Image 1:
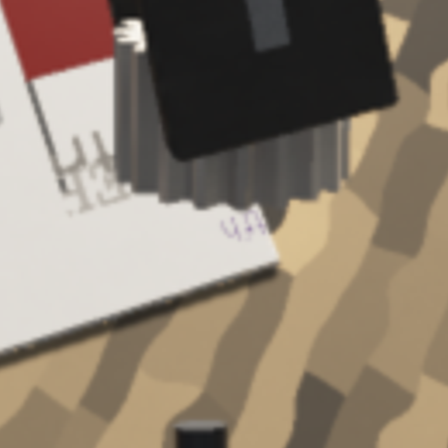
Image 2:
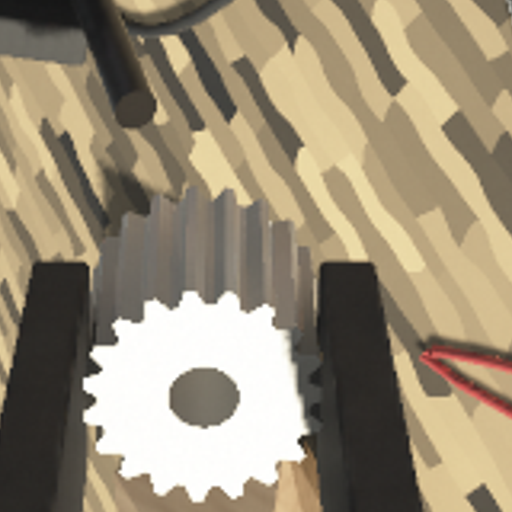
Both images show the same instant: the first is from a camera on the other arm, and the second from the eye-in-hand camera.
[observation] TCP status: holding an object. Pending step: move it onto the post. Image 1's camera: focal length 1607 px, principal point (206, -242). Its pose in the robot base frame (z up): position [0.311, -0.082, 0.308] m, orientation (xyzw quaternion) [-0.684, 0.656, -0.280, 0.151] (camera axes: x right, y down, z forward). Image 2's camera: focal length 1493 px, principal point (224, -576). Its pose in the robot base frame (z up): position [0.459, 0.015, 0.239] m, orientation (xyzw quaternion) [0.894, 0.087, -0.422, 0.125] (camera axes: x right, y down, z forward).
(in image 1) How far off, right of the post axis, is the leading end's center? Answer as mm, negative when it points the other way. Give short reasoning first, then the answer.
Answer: Leading end at (231, 171), post at (201, 424)
Gap along the axis ≈ 22.7 mm
Pushed straight on, it lands at (238, 420)
Its miss has a component of 37.9 px right
Scale that way ≈ 10.73 px/mm
Offset = 37.9 / 10.73 = 3.5 mm
So: 3.5

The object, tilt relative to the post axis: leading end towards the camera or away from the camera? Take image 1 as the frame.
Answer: away

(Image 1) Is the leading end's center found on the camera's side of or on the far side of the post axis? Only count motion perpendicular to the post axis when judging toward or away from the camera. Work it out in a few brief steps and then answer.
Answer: Image 1: leading end at (231, 171), post at (201, 424)
Image 2: leading end at (204, 284), post at (136, 110)
Let g be the gap along the axis, d the offset away from image 1's camera, and s the offset to the right in image 1
s ≈ 3.5 mm
In image 1 it looks 22.7 mm out along the axis: 0.99 g + 0.15 d = 22.7
In image 2 it looks 0.0 mm across the axis (right is positive): 0.87 d - 0.49 s = 0.0
Solving: g = 22.6 mm, d = 2.0 mm
So: far side
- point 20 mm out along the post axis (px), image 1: (195, 200)
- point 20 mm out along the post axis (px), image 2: (185, 236)
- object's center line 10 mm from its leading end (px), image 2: (204, 365)
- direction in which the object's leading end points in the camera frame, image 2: [-0.01, -0.20, 0.98]
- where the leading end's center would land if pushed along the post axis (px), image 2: (146, 136)

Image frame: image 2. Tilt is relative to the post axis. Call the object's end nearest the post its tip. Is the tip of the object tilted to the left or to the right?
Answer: The tip is tilted to the right.

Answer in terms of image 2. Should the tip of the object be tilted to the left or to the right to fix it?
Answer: The tip should be tilted to the left.
